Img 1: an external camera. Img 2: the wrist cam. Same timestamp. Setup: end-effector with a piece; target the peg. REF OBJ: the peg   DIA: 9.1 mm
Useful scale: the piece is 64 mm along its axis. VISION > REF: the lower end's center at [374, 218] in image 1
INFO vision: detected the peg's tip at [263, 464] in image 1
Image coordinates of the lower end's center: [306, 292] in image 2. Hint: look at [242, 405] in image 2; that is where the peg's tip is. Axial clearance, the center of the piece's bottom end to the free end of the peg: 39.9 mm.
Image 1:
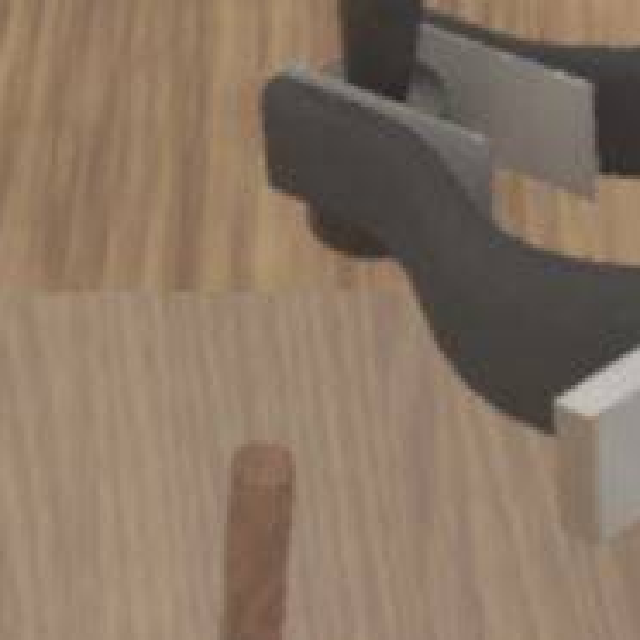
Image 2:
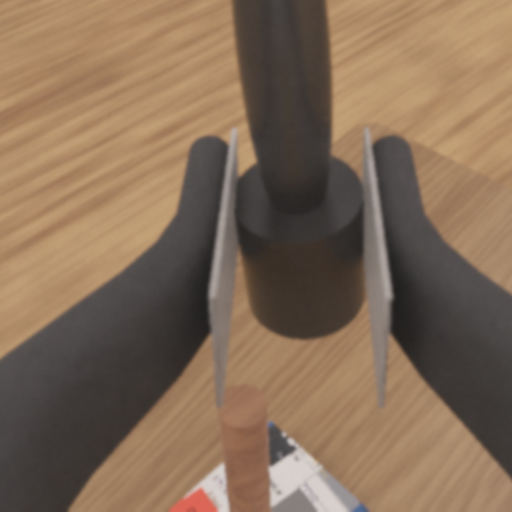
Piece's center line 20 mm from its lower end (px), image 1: [377, 97]
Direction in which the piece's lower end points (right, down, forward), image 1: [0.03, 0.81, 0.59]
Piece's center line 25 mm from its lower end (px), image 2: [295, 169]
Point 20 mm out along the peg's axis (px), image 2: [237, 339]
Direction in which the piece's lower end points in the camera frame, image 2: [0.07, 0.76, 0.65]
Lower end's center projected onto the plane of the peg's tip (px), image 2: [305, 435]
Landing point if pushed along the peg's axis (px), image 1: [354, 450]
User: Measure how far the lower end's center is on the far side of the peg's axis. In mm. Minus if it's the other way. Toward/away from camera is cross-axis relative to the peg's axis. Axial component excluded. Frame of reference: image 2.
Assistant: -7
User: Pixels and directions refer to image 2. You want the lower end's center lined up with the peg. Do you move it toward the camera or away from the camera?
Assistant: Away
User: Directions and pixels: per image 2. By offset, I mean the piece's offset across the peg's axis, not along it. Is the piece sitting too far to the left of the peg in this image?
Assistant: No
